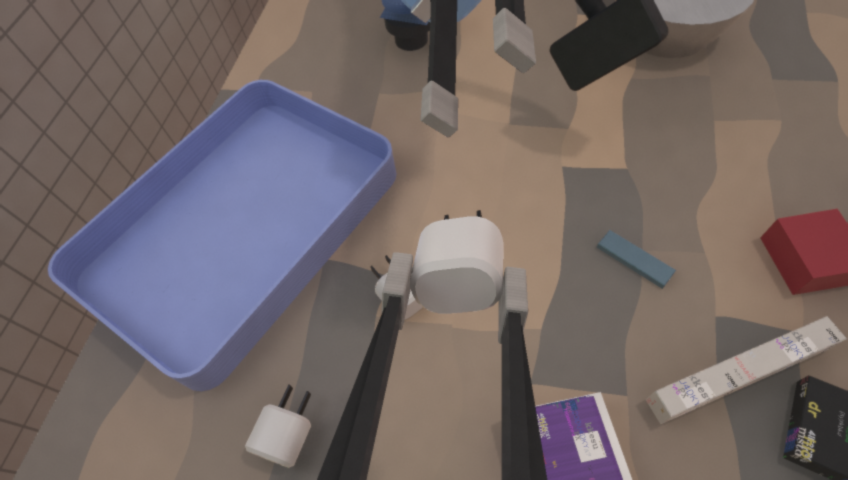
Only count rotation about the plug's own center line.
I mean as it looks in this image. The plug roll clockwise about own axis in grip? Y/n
no
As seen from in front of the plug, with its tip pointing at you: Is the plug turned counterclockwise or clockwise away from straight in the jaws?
clockwise
